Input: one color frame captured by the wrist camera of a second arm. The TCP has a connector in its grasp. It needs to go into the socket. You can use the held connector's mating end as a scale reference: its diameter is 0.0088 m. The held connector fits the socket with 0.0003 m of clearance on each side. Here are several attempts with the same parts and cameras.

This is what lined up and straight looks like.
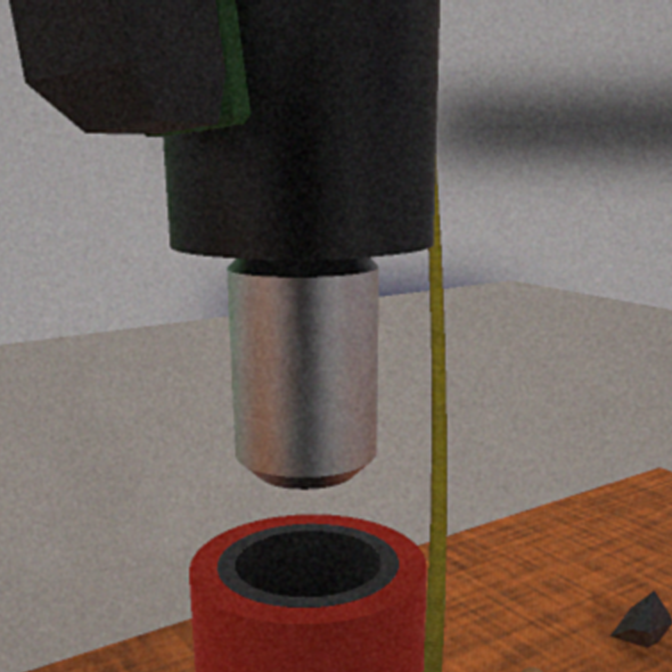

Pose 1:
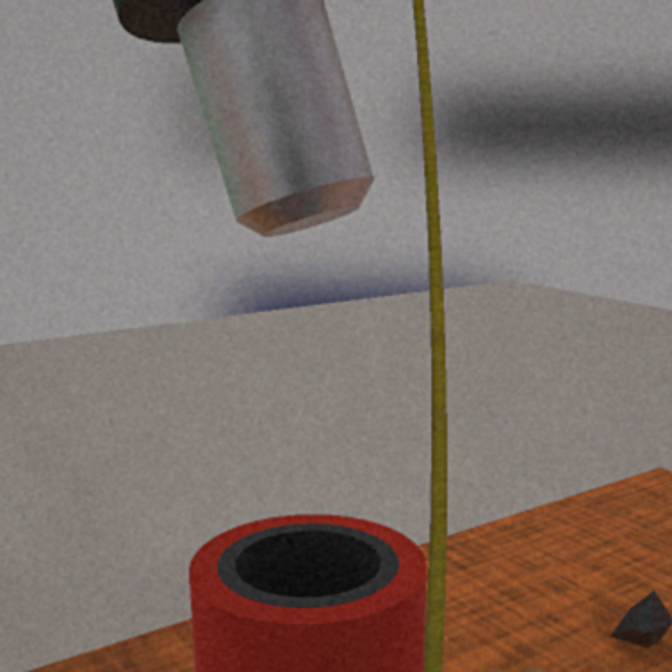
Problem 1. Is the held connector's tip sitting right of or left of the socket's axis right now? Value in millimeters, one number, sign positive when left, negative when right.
-0.5
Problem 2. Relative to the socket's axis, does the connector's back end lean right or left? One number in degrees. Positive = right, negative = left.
-16
